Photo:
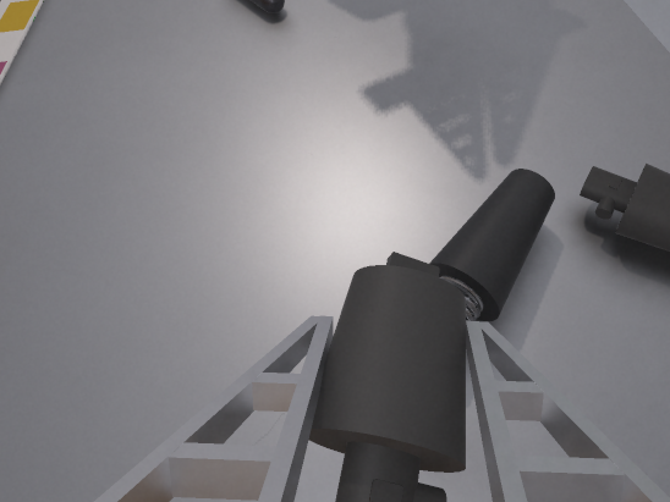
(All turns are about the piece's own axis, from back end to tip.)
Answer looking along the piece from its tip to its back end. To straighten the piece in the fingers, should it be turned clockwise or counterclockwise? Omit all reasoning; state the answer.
clockwise

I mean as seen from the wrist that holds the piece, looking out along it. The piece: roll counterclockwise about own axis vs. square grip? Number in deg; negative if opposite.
-22

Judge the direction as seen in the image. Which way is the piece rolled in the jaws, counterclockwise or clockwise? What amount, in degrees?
22 degrees clockwise

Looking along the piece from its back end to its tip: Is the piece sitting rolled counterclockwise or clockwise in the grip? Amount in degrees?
22 degrees clockwise

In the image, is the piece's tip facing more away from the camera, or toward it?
away
